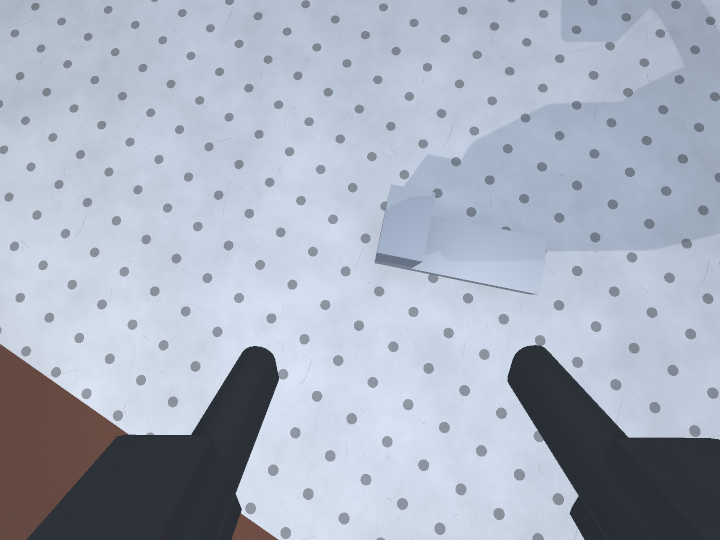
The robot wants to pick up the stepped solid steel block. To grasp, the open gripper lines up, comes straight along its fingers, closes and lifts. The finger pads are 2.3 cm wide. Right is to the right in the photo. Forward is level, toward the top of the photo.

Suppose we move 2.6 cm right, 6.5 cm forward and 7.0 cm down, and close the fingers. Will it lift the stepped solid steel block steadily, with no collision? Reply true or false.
true
